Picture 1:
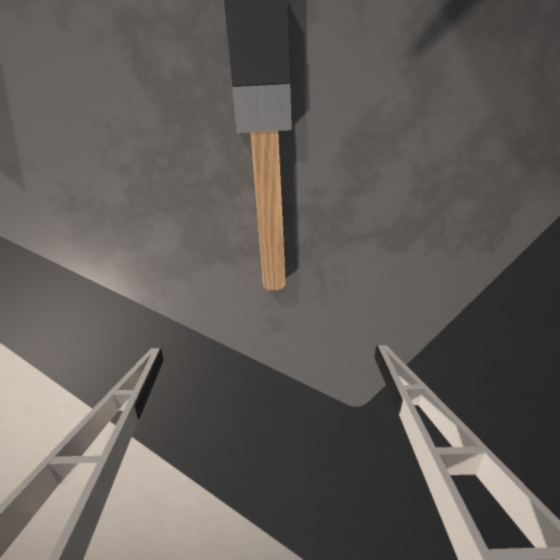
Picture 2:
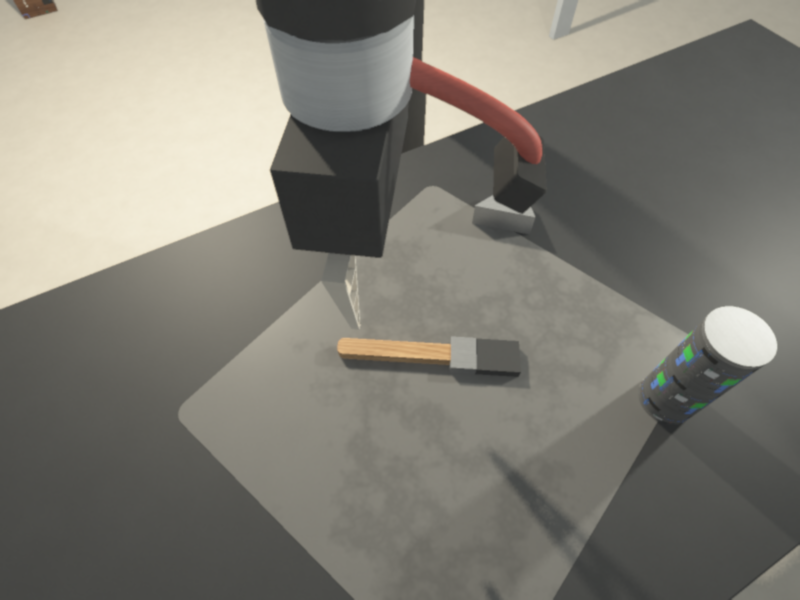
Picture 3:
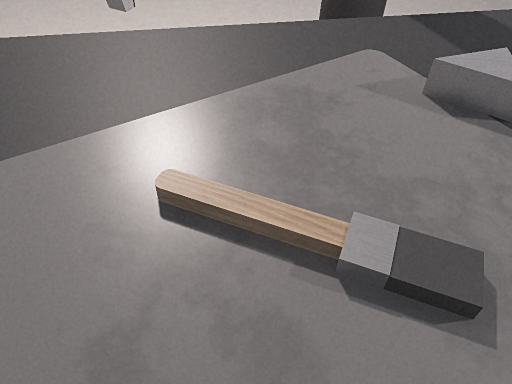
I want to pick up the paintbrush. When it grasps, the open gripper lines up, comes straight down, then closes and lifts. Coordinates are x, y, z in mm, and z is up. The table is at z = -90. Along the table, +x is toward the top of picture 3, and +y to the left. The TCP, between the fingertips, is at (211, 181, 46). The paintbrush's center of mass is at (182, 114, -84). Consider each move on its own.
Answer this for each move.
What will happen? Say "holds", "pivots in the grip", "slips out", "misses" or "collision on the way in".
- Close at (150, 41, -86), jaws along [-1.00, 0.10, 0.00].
slips out
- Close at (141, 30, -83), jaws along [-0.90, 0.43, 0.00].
collision on the way in
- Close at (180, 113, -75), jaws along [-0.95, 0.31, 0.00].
misses
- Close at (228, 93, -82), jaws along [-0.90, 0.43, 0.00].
collision on the way in
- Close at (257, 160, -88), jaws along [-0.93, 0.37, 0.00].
collision on the way in
